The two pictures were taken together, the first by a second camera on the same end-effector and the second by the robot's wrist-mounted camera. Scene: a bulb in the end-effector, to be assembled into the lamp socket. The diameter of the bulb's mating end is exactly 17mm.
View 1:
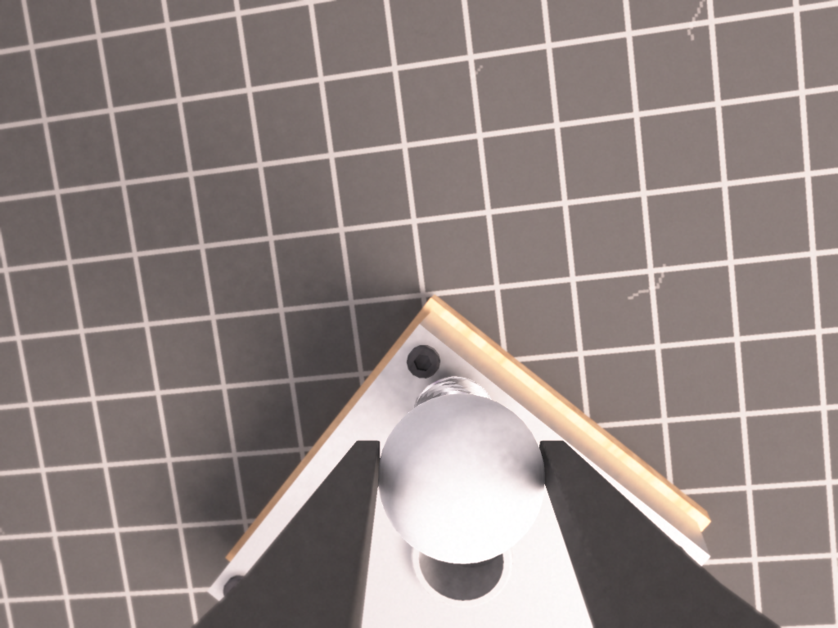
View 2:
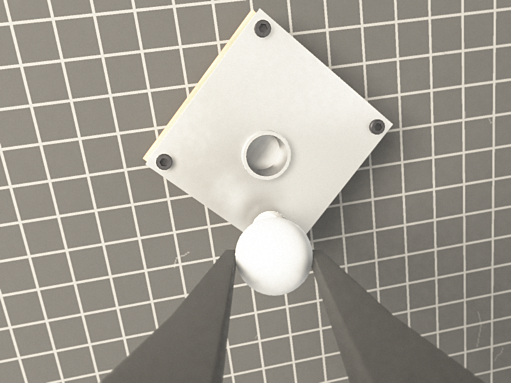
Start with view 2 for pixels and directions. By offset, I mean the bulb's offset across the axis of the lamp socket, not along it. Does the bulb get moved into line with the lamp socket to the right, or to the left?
left

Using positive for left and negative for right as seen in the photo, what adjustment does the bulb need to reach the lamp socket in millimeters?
+1 mm

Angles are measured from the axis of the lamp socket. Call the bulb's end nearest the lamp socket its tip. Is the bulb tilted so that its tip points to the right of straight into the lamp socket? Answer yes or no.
yes

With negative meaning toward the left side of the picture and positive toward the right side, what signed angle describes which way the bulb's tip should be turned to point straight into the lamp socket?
-9°

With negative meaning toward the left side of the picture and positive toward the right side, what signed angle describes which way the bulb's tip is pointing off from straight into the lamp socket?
+9°

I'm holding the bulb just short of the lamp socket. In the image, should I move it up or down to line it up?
up

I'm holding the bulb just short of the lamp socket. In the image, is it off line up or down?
down

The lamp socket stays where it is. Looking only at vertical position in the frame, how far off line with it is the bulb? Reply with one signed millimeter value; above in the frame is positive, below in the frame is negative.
-32 mm

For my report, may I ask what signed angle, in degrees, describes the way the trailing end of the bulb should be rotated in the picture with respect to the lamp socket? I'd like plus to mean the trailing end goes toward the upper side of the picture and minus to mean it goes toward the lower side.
-2°

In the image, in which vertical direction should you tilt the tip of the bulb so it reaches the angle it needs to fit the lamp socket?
Up
